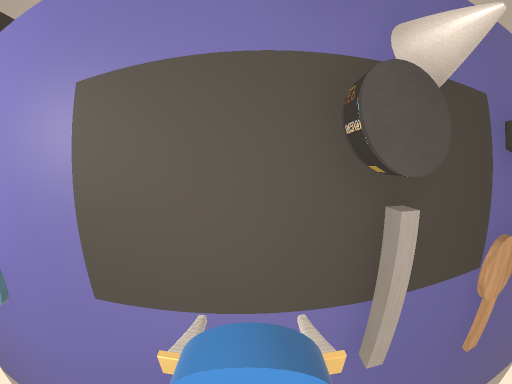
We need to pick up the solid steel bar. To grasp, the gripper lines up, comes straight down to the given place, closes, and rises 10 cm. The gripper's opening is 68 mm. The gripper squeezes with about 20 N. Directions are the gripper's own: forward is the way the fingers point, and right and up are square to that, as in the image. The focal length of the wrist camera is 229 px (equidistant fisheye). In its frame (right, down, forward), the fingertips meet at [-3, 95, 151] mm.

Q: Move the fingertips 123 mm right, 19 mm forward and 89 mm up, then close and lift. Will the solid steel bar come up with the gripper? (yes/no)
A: no

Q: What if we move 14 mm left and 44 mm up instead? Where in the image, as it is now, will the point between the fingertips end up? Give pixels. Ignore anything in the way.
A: [230, 268]

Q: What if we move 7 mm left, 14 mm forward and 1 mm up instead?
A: [243, 308]

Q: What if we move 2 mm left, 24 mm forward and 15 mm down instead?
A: [249, 316]

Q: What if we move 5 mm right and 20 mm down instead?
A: [258, 339]

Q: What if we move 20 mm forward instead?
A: [252, 305]
